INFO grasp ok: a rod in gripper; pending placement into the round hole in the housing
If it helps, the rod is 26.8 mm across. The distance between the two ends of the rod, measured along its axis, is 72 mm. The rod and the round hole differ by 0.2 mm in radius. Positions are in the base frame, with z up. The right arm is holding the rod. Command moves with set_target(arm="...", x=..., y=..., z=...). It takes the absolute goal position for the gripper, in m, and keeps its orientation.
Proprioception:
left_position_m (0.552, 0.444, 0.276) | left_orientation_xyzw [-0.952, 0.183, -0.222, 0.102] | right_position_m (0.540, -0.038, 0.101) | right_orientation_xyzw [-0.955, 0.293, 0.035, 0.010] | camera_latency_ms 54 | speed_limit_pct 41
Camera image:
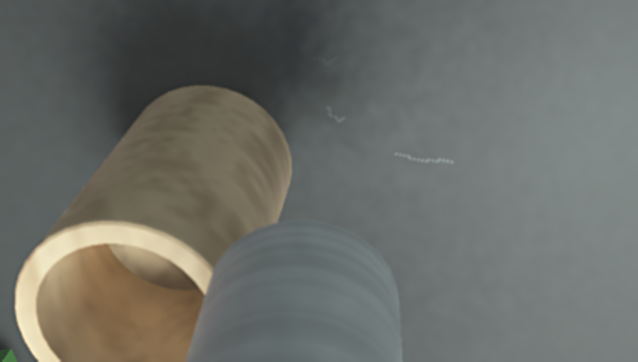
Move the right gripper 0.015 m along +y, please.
set_target(arm="right", x=0.540, y=-0.023, z=0.101)
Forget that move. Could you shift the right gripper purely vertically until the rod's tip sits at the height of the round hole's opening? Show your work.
Now at (0.540, -0.038, 0.101)
Move by (0.000, 0.000, -0.002)
x: 0.540 + 0.000 = 0.540
y: -0.038 + 0.000 = -0.038
z: 0.101 - 0.002 = 0.099
=> set_target(arm="right", x=0.540, y=-0.038, z=0.099)
